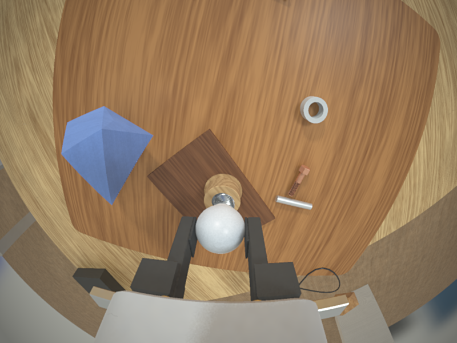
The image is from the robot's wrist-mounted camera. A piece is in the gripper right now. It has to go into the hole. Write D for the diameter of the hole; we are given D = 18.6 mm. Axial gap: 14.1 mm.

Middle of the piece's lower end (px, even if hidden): (224, 202)
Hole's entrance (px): (222, 202)
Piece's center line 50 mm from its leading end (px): (218, 242)
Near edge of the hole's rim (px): (222, 193)
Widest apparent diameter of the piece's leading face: 19 px
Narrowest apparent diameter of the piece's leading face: 17 px
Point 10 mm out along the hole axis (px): (221, 208)
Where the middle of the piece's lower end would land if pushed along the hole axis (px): (225, 193)
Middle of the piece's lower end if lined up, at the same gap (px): (221, 211)
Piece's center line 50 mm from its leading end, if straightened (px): (220, 247)
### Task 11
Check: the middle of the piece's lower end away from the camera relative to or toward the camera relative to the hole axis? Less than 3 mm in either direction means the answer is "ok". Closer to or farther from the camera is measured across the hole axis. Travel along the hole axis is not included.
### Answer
Toward
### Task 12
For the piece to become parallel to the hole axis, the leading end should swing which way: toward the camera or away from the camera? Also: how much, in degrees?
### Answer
Toward, 5°
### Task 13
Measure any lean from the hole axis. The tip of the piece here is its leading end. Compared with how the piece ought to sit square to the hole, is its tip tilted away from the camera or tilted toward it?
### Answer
Away from the camera
